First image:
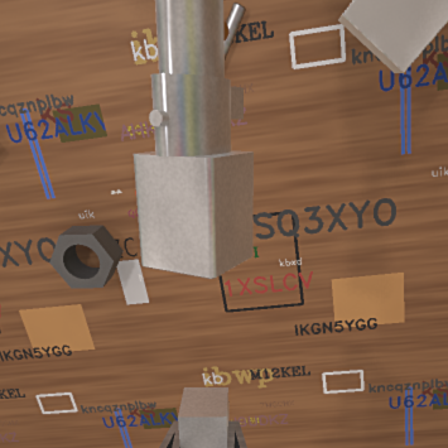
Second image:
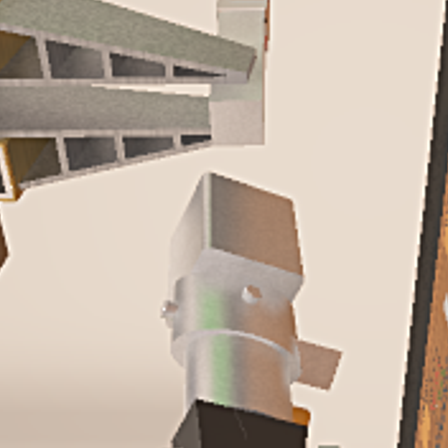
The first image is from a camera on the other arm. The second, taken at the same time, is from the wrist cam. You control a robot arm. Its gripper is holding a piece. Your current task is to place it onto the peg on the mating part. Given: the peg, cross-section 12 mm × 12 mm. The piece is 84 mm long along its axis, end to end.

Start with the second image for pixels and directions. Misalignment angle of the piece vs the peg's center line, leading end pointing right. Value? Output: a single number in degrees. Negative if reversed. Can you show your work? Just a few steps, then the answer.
Leading end at (231, 222)
50 mm back along its center line: (239, 414)
If it were straight, that would be at (219, 415)
The difference has a component of 20.5 px right
At about 6.7 px/mm, that's 20.5 / 6.7 = 3.1 mm
Its rear end leans asin(3.1 / 50) = 4° that way, so its leading end points left
Answer: -4

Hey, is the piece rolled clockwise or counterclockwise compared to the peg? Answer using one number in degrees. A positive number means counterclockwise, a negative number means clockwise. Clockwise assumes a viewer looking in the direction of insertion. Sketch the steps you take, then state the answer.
Across its leading end, its midline runs from (185, 207) to (275, 236)
Matched to the peg, that would run from (182, 226) to (279, 218)
So it's rolled about 27° clockwise
Answer: -27
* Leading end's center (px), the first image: (199, 261)
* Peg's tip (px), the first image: (204, 401)
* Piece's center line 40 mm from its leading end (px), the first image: (193, 69)
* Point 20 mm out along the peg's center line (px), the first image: (201, 333)
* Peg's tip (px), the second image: (236, 123)
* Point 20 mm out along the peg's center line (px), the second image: (233, 170)
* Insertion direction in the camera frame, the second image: [-0.08, -0.53, 0.84]
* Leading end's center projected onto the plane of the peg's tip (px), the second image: (237, 124)
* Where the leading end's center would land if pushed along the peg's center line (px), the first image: (205, 400)
